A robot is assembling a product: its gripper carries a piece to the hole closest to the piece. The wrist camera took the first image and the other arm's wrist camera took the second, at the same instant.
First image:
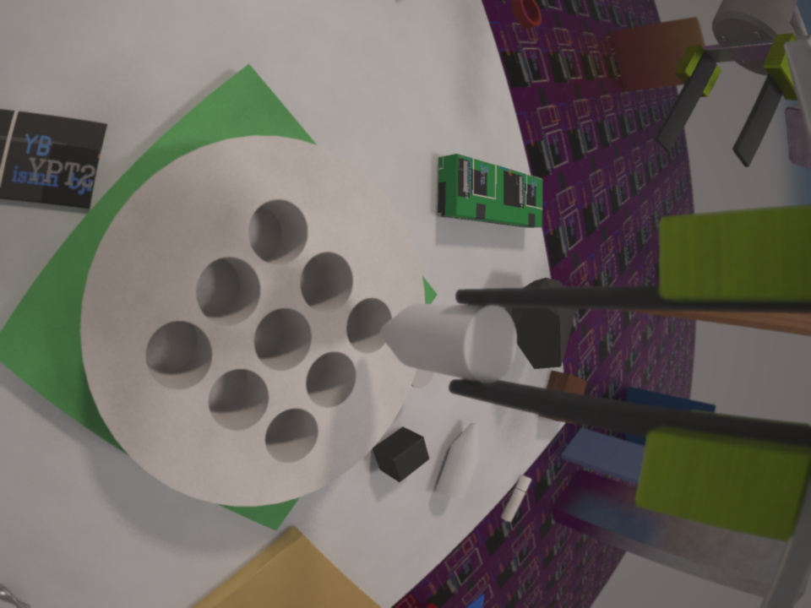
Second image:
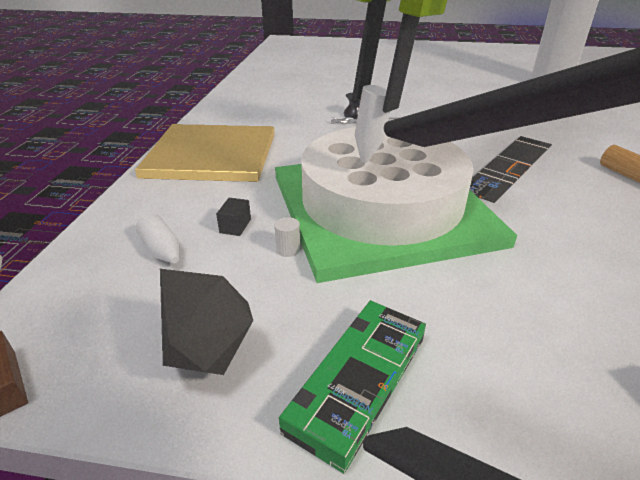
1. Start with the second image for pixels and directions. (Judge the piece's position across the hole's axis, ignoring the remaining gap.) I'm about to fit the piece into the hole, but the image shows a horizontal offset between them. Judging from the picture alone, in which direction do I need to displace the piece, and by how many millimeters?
Left, 0.7 mm.
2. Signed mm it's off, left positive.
-0.7 mm
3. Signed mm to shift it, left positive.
0.7 mm
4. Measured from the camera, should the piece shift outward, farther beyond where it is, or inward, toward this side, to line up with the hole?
Inward
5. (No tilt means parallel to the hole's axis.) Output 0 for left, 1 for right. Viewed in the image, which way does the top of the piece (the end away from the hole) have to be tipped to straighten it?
0
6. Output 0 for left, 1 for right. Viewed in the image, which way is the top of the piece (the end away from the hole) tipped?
1
